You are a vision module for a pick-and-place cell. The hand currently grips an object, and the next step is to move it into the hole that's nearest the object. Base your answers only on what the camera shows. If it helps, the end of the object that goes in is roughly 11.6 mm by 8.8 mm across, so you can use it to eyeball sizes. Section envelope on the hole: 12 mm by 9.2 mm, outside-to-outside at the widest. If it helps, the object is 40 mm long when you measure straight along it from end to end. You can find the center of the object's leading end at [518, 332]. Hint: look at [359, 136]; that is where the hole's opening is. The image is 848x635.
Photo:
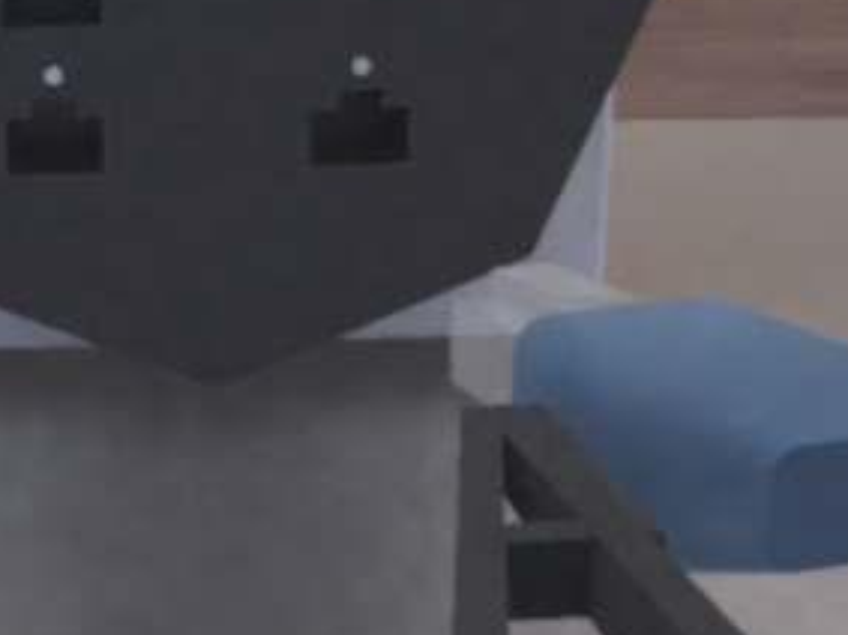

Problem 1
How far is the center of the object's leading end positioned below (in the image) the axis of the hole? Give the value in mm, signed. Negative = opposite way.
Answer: 3

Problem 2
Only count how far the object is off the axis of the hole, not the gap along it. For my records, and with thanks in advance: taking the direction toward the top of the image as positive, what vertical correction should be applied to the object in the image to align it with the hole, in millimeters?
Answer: +3 mm

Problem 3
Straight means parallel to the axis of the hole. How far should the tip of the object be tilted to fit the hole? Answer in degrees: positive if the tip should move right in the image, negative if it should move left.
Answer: +13.0°

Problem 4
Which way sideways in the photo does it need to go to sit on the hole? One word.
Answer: right

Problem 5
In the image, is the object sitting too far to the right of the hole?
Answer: No
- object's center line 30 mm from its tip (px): [752, 449]
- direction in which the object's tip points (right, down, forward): [-0.20, -0.25, 0.95]

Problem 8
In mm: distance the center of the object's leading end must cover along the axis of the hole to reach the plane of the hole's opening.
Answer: Can't tell exactly when looking along the axis: about 73 to 96 mm. A side view would help.
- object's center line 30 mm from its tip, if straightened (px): [647, 458]
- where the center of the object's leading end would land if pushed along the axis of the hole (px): [344, 164]
